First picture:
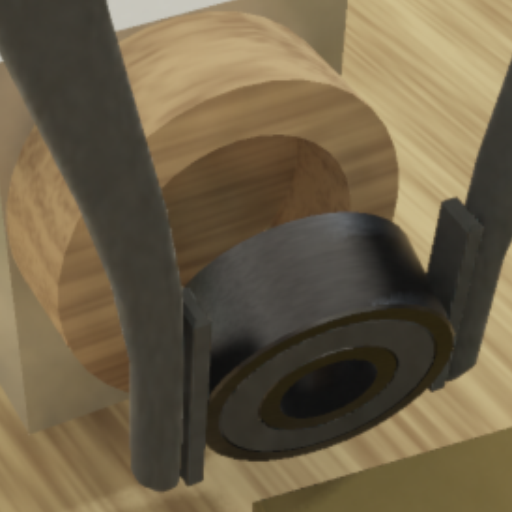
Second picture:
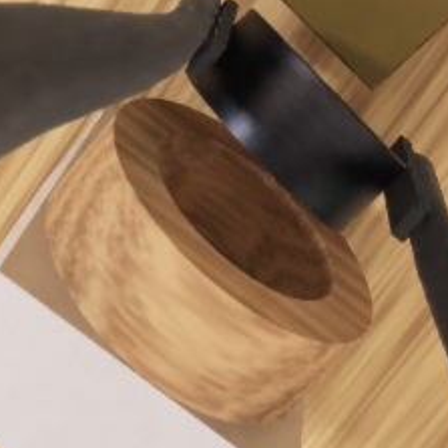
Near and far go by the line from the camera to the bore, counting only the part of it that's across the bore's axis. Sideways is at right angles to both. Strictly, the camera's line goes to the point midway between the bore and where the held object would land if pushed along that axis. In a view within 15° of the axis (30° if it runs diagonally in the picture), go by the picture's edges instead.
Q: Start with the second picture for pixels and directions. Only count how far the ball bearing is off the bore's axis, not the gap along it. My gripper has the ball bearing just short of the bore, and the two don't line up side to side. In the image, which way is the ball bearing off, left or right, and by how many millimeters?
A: Left, 3 mm

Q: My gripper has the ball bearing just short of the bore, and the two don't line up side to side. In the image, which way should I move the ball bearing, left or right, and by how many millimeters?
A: Right, 3 mm

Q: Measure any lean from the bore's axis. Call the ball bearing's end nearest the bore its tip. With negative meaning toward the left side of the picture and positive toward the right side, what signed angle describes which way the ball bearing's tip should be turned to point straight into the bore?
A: +4°

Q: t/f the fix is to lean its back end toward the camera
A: true

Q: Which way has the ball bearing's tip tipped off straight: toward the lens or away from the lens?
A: Toward the lens, by 15°.

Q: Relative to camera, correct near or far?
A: Near
